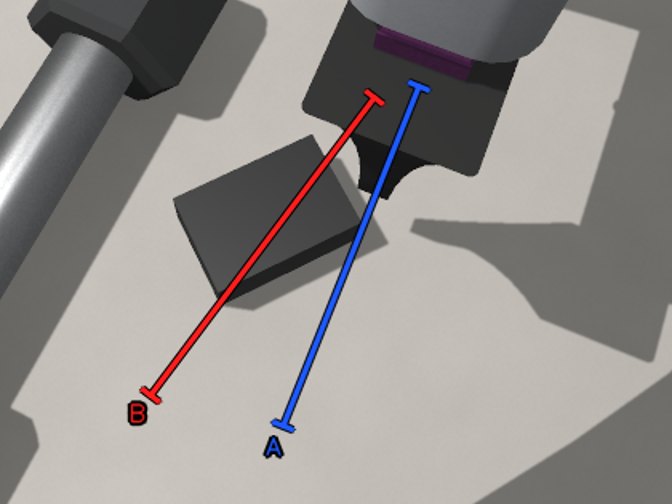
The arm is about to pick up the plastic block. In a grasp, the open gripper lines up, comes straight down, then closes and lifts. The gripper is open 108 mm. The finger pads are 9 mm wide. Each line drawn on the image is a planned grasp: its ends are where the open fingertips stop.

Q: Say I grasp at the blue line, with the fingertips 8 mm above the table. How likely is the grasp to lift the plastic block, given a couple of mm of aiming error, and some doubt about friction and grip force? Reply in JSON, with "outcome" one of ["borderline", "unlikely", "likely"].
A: {"outcome": "unlikely"}
